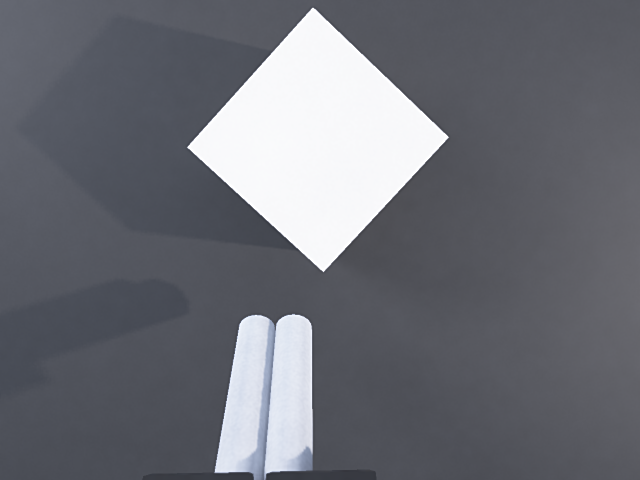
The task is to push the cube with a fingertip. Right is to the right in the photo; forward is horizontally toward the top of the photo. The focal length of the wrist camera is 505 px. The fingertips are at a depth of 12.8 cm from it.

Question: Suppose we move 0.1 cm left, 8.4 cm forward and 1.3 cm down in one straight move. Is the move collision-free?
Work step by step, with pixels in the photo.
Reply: Path of the gripper's tip: (276, 326) to (272, 6)
Height above the table: 2.7 cm to 1.4 cm
After 1.8 cm, a finger hits the cube at (306, 248).
Answer: No.

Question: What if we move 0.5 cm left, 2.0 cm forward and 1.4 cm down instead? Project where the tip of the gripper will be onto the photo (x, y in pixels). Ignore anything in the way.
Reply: (260, 243)
